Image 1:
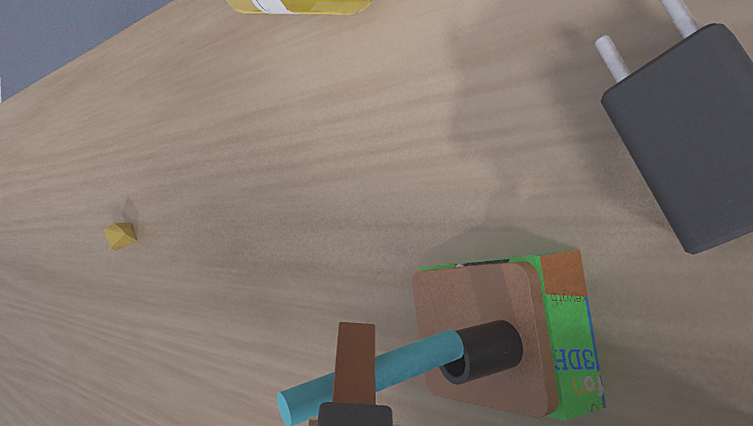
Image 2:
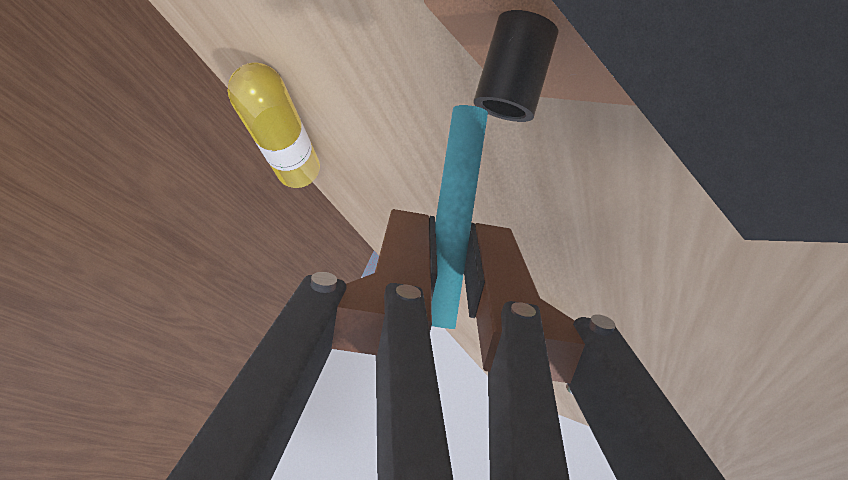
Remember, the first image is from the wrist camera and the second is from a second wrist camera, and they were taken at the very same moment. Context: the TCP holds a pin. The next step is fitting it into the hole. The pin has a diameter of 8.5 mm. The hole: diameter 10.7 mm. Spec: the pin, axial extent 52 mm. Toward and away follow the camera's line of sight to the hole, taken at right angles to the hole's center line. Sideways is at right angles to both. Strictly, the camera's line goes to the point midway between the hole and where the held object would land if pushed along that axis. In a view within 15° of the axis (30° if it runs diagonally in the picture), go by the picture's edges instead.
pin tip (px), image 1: [454, 343]
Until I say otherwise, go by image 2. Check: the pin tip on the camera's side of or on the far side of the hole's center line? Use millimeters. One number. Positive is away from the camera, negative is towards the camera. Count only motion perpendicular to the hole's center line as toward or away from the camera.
-3
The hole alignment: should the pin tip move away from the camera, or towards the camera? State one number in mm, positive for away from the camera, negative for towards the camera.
3
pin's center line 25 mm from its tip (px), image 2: [454, 213]
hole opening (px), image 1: [452, 358]
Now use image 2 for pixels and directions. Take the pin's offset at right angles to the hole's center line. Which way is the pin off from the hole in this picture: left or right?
left
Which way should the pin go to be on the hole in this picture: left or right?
right
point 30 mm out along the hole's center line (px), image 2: [468, 227]
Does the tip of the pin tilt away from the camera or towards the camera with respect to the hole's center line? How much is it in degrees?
1 degree towards
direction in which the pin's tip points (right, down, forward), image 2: [0.15, -0.99, 0.07]
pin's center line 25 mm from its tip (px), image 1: [379, 372]
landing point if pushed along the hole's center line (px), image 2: [474, 98]
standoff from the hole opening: 3 mm
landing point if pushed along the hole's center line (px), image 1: [462, 341]
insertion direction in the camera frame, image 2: [0.29, -0.96, 0.08]
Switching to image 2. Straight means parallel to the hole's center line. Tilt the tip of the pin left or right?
Right
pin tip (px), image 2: [470, 110]
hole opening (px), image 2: [503, 109]
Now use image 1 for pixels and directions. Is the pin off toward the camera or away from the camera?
toward the camera
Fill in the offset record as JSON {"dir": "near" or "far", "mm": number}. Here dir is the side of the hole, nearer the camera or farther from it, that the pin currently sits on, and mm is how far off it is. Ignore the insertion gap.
{"dir": "near", "mm": 7}
